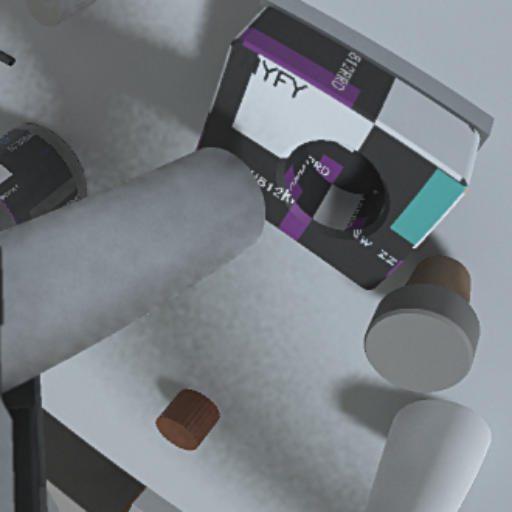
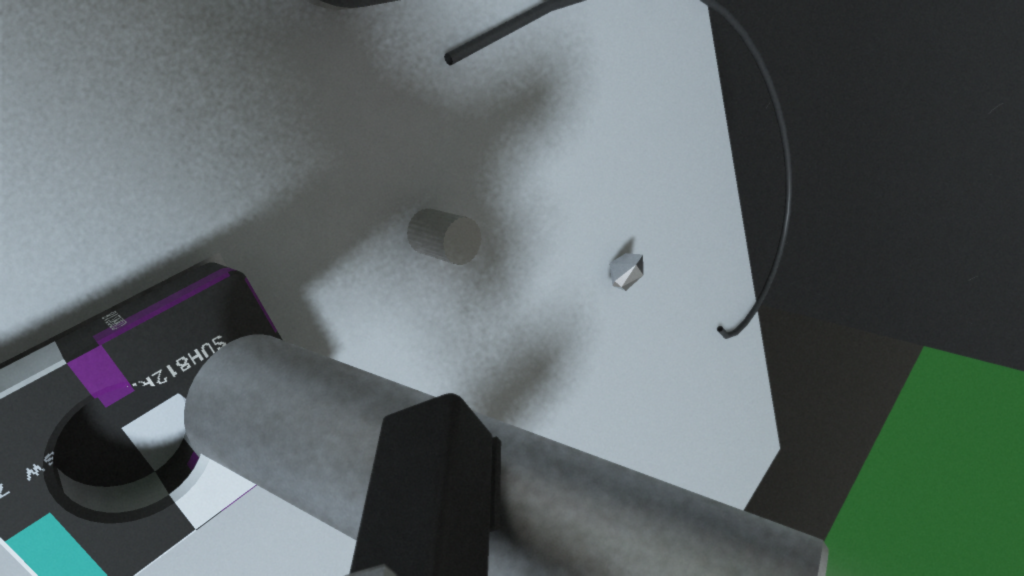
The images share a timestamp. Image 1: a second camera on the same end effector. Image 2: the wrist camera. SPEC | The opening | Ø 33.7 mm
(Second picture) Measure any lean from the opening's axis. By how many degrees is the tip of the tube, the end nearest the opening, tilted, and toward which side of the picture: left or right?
18° to the left
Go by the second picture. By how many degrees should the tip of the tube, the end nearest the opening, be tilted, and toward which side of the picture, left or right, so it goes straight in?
18° to the right
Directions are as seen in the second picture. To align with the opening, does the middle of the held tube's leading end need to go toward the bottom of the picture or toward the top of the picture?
down
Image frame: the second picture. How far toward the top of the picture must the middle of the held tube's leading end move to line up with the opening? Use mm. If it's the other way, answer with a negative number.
-15.6
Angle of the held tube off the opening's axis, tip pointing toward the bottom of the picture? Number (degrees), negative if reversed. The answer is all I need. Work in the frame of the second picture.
-7
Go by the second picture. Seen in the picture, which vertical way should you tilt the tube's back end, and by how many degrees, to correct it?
Up, 7°
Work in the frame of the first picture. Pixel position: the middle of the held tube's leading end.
(219, 201)
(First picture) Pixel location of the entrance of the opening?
(331, 191)
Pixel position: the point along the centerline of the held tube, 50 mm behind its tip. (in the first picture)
(85, 271)
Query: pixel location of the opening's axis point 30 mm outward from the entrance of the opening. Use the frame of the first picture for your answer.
(288, 263)
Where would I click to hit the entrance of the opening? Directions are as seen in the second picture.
(135, 451)
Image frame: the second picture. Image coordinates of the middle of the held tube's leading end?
(246, 396)
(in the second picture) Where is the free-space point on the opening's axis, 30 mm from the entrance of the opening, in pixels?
(161, 497)
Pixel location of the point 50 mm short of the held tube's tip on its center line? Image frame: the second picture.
(399, 467)
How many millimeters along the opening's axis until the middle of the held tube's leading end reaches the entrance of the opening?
22.2 mm
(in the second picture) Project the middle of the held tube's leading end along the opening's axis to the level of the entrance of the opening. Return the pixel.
(219, 375)
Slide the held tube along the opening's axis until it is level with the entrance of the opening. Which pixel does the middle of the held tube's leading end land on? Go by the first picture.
(254, 156)
